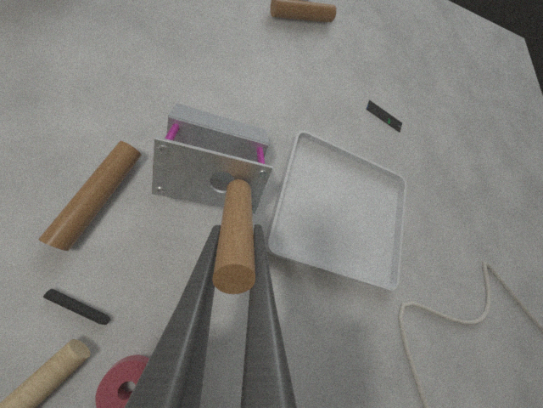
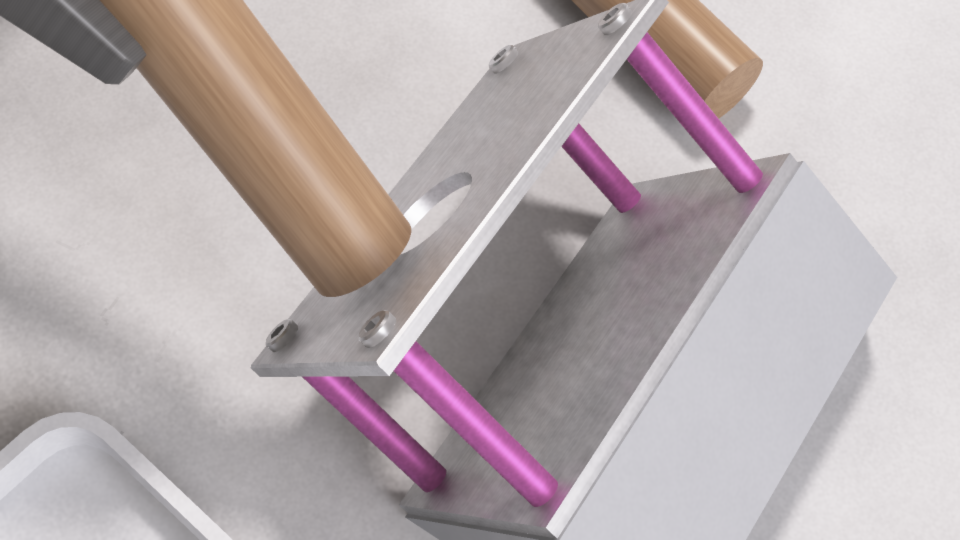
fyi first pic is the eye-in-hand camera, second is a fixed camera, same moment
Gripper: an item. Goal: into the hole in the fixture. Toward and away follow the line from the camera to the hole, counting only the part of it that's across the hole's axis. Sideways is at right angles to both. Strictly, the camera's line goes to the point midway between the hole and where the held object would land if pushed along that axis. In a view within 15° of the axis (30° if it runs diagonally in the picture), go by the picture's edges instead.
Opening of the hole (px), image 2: [427, 213]
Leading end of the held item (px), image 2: [363, 257]
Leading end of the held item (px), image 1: [238, 190]
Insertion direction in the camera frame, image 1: [-0.10, -0.63, 0.77]
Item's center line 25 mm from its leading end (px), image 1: [237, 209]
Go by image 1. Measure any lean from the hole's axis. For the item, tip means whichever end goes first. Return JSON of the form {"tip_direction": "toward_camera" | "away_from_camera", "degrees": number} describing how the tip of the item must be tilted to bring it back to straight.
{"tip_direction": "toward_camera", "degrees": 9}
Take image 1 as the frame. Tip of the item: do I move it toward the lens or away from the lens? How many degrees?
Toward the lens, 9°
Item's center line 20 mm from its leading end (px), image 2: [282, 153]
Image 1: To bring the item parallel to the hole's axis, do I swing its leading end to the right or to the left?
Left
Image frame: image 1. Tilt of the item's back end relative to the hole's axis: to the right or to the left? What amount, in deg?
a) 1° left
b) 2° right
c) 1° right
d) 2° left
d
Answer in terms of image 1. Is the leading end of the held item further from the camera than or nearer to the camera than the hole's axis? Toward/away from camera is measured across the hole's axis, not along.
Further
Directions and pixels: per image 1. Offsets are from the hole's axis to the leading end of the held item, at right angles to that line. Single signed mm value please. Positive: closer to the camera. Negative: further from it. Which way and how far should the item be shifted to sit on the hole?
3.5
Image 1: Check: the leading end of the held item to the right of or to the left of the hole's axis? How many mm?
11.2 mm right
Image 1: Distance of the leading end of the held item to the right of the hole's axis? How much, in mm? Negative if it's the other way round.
11.2
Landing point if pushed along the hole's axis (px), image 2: [378, 271]
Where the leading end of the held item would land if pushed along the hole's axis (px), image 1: [238, 188]
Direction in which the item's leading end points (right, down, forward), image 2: [0.52, 0.72, 0.46]
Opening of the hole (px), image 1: [222, 182]
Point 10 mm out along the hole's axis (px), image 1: [221, 191]
